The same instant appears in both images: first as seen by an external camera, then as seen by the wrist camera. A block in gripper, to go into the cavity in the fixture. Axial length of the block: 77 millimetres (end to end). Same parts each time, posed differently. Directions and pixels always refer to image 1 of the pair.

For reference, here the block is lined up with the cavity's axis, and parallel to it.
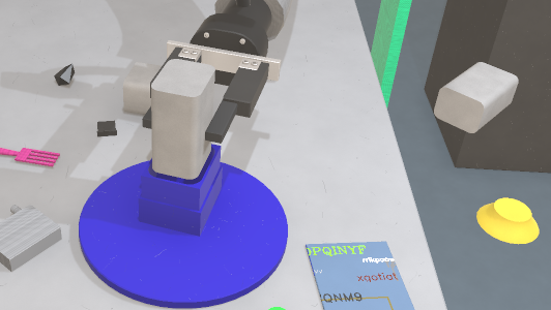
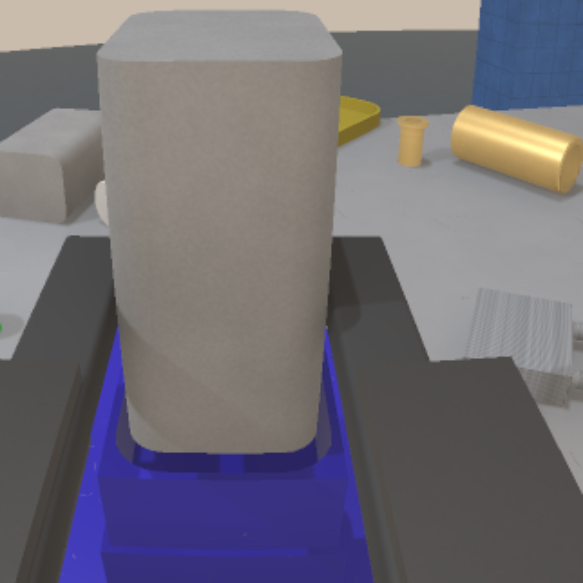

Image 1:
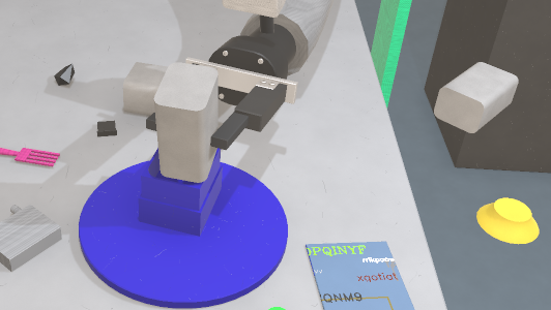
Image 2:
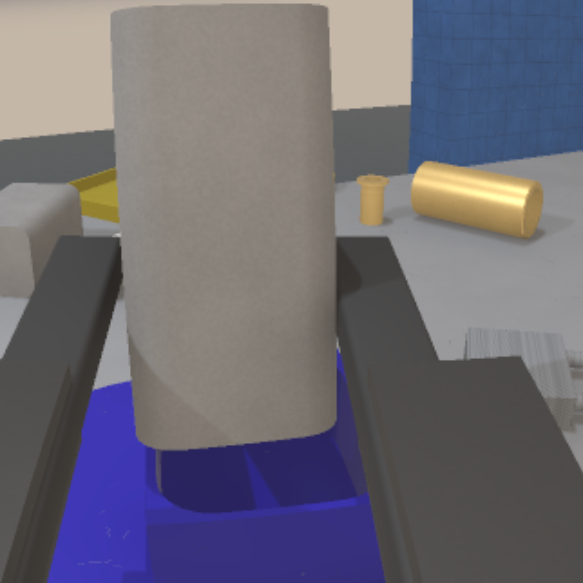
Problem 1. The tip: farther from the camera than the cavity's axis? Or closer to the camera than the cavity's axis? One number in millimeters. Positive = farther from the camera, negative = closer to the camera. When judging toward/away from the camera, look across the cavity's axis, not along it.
-4.8
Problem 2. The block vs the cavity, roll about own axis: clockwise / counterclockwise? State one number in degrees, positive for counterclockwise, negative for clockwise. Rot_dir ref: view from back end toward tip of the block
3
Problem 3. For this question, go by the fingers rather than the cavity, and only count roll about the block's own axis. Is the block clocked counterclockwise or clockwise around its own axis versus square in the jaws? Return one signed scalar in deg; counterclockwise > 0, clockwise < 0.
9
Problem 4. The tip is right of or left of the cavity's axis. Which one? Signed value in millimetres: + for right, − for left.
6.0

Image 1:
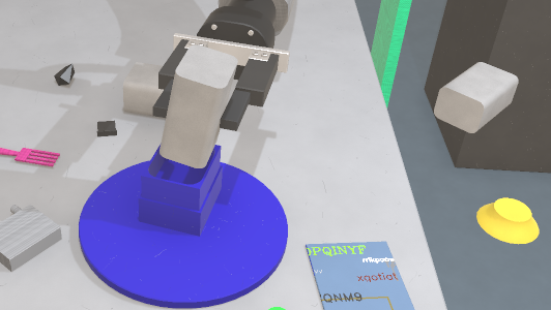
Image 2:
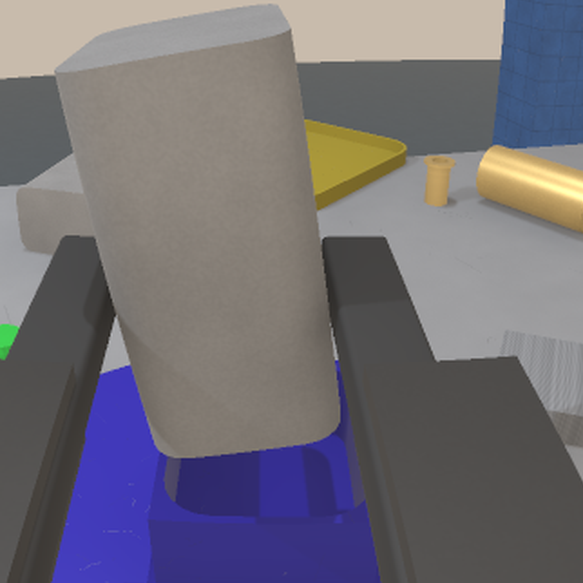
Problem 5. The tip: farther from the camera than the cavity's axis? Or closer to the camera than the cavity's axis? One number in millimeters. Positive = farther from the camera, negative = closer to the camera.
-0.9
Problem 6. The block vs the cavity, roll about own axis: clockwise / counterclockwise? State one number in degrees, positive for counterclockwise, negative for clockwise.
2
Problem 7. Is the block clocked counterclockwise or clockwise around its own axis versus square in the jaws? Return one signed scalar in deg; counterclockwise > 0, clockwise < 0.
0
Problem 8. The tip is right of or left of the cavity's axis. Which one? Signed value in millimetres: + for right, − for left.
5.2

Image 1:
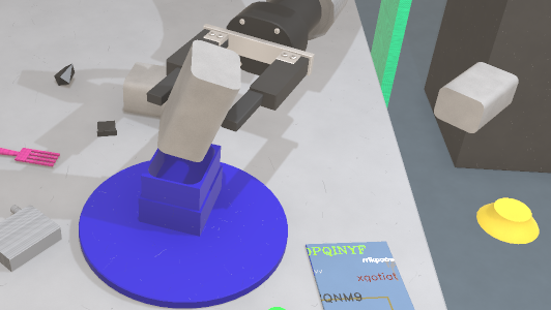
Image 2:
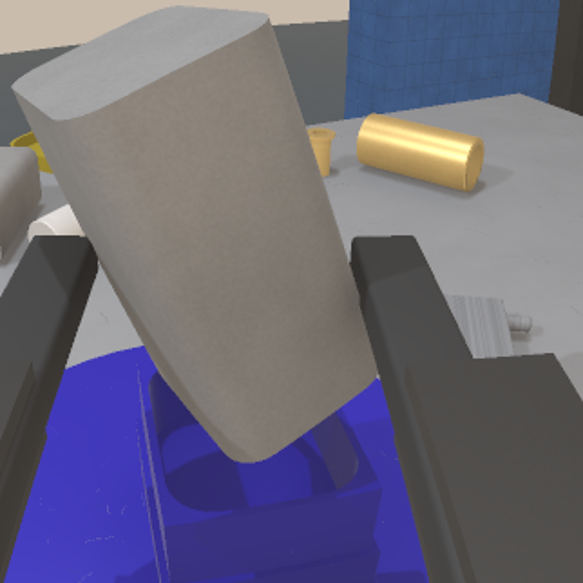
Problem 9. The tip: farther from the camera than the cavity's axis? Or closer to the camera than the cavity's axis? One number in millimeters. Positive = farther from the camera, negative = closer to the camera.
4.5
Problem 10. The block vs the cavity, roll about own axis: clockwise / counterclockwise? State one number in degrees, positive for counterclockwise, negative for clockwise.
17
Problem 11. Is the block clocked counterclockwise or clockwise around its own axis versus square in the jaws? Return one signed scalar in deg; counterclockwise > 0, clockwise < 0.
30
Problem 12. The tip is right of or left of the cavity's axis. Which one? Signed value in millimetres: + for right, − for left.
-1.0

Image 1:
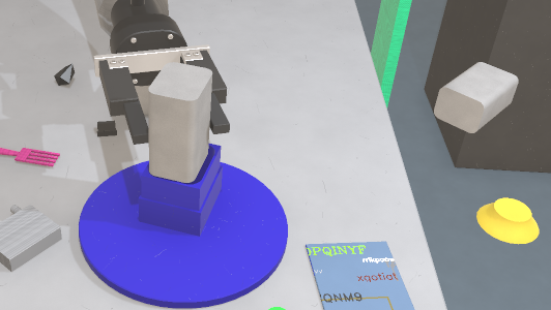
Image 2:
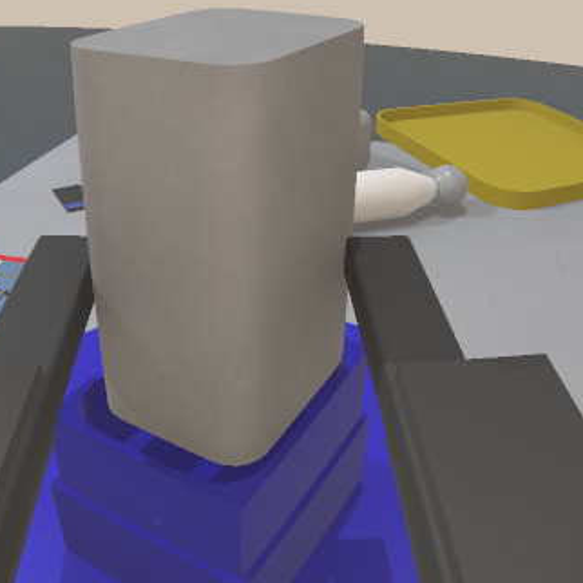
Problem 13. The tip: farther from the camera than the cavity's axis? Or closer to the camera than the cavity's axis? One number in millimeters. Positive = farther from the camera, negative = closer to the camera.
-1.6
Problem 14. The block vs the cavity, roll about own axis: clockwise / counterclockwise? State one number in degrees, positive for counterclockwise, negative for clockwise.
0
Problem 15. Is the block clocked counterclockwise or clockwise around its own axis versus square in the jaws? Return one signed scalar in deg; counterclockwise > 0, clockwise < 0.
-32
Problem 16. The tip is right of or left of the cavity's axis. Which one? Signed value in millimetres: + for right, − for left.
-2.5

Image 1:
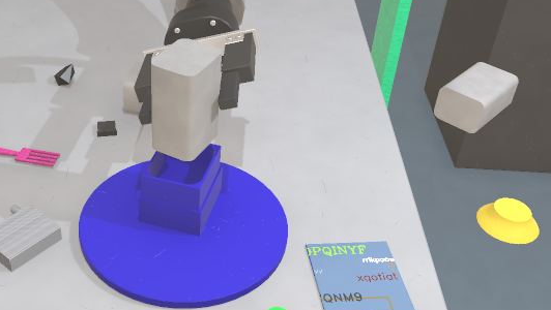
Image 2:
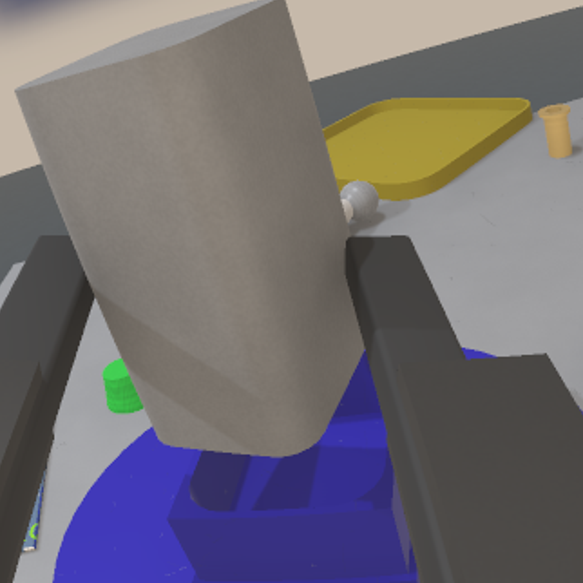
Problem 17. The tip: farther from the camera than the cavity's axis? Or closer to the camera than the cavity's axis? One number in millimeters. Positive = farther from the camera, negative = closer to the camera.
3.8
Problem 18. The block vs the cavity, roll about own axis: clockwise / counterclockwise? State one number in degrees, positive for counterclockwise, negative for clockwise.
-13
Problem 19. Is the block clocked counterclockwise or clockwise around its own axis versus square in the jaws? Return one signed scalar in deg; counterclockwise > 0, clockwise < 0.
-26
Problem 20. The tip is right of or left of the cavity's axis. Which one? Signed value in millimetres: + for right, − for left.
2.1
